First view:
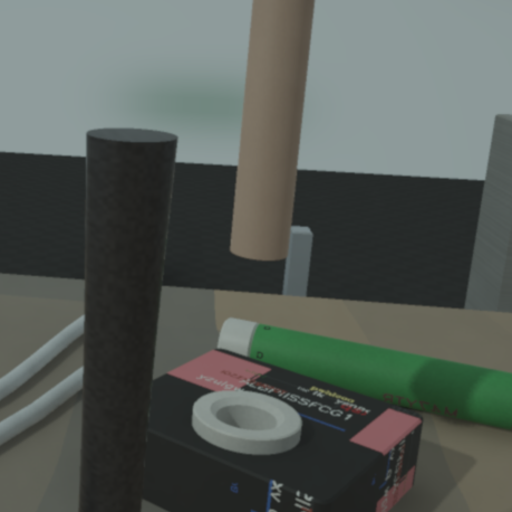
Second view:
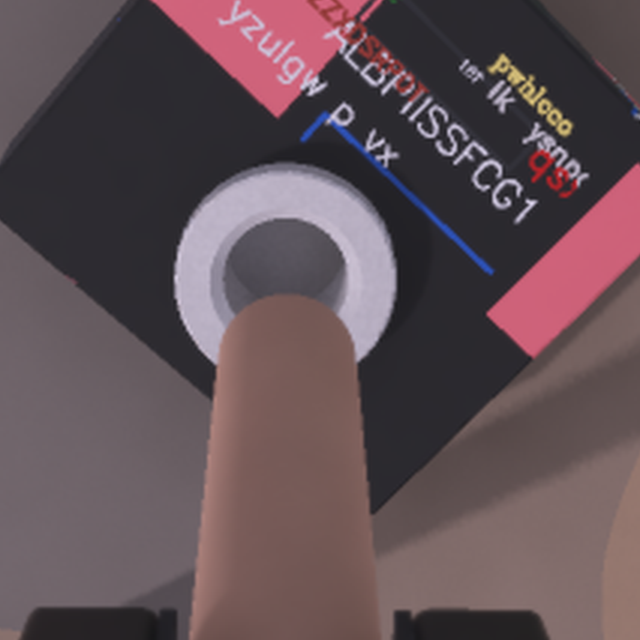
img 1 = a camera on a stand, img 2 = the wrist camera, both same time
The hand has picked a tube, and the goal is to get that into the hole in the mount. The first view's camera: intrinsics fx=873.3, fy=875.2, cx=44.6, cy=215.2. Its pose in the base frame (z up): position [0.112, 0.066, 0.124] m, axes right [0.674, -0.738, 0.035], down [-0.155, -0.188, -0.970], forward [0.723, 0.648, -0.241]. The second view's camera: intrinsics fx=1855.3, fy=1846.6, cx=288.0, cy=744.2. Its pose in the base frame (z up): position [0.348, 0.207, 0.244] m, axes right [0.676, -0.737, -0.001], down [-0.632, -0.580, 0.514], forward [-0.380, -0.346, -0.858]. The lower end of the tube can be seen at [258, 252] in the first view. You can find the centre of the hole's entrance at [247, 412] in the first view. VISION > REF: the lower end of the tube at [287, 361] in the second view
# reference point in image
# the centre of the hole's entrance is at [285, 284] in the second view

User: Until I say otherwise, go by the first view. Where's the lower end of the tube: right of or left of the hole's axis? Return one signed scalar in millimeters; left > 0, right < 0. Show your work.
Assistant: Leading end at [258, 252], hole at [247, 412]
Gap along the axis ≈ 40.9 mm
Pushed straight in, it lands at [243, 404]
Its miss has a component of 3.8 px left
Scale that way ≈ 4.04 px/mm
Offset = 3.8 / 4.04 = 0.9 mm
Final answer: 0.9

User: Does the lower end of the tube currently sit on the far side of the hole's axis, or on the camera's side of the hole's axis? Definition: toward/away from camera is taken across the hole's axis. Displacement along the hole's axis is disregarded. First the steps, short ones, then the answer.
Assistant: The first view: leading end at [258, 252], hole at [247, 412]
The second view: leading end at [287, 361], hole at [285, 284]
Let g be the gap along the axis, d the offset away from the first view's camera, and s the offset to the right in the first view
s ≈ -0.9 mm
In the first view it looks 38.8 mm out along the axis: 0.9 g + 0.43 d = 38.8
In the second view it looks 7.5 mm out along the axis: 0.29 g - 0.93 d + 0.24 s = 7.5
Solving: g = 41.0 mm, d = 4.5 mm
Final answer: Far side
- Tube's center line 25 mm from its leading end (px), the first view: [268, 151]
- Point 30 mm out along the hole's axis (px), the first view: [258, 300]
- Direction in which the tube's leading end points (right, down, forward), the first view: [-0.04, 0.97, 0.24]
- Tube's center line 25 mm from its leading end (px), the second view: [286, 455]
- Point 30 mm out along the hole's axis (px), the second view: [284, 368]
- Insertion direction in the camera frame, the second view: [0.00, -0.51, 0.86]
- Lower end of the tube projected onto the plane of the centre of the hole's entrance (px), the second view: [287, 246]

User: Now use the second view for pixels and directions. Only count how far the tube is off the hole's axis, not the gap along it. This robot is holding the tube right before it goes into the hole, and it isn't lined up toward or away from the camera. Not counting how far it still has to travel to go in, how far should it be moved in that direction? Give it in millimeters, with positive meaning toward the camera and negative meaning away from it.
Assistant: -4.6 mm

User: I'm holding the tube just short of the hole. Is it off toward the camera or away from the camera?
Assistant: It's off toward the camera.
